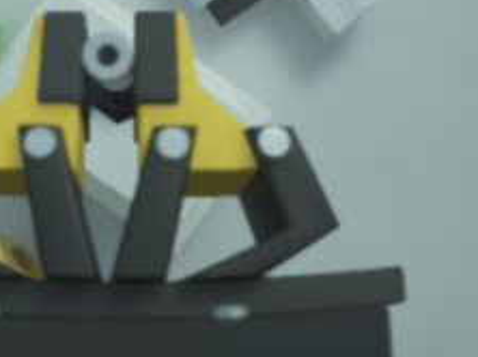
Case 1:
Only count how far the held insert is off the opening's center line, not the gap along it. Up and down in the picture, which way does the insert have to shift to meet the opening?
Down

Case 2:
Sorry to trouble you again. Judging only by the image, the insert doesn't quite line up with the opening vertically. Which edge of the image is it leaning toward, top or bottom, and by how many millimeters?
Top, 1.2 mm
